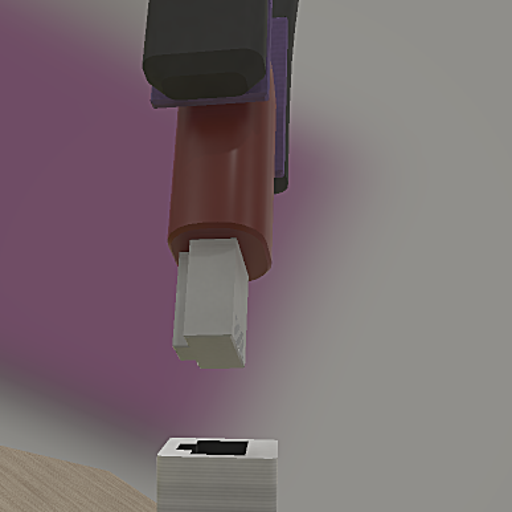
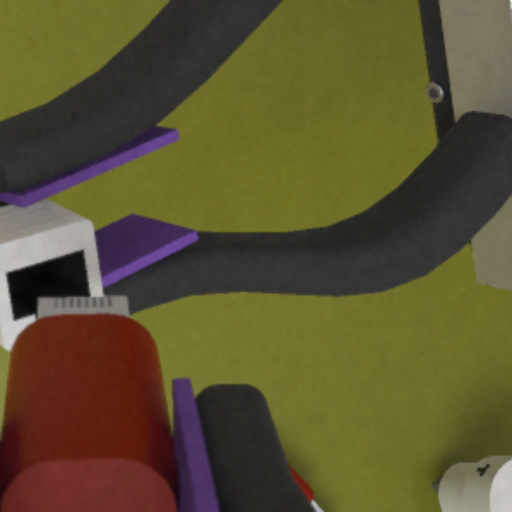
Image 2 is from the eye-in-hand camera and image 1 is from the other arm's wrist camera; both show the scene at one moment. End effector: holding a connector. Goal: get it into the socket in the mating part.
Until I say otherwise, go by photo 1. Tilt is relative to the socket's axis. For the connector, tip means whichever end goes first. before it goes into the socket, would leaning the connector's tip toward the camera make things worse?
yes
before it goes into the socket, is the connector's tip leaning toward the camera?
yes
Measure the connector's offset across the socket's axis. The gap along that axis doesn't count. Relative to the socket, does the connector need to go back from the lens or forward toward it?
Forward toward the lens, 1.1 mm.
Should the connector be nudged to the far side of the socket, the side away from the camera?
No
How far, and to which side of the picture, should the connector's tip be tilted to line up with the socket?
2.1° to the right
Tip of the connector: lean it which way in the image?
Right
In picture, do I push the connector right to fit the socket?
Yes
